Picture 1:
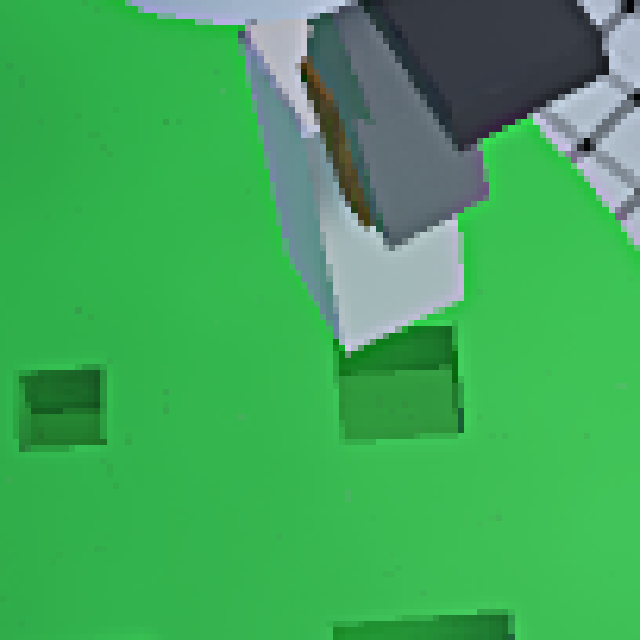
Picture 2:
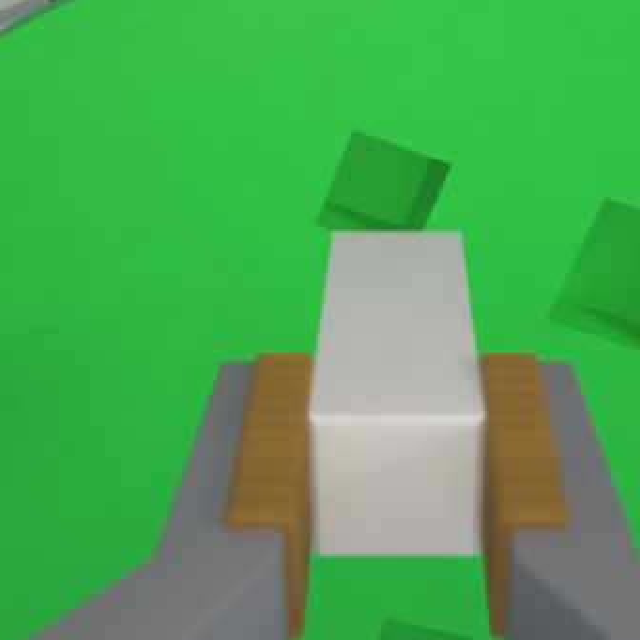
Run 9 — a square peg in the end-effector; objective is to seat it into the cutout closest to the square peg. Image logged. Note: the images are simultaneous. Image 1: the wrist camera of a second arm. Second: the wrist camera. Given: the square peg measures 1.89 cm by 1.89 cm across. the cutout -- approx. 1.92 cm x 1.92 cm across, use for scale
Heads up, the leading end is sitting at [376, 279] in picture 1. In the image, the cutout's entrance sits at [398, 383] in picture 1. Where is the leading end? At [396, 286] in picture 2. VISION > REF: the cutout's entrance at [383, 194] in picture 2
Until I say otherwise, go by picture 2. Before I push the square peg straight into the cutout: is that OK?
No. Tilt the square peg's rear end 7 degrees right, pivoting on its leading end. Twist it 22 degrees clockwise, as seen from its rear end. Move the square peg 2.0 mm right and 2.4 mm to the near side. Then guide it straight in.
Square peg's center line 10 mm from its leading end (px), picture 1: [369, 238]
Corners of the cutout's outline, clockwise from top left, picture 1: [332, 333], [453, 324], [465, 433], [341, 443]
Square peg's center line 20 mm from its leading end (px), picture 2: [396, 353]
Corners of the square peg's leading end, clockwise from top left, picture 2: [338, 234], [454, 234], [452, 335], [341, 335]
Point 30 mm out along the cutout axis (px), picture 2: [402, 260]
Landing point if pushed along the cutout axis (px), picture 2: [376, 209]
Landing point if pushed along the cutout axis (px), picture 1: [378, 383]
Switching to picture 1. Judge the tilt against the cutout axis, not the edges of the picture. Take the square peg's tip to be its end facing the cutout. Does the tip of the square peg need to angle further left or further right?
Further left
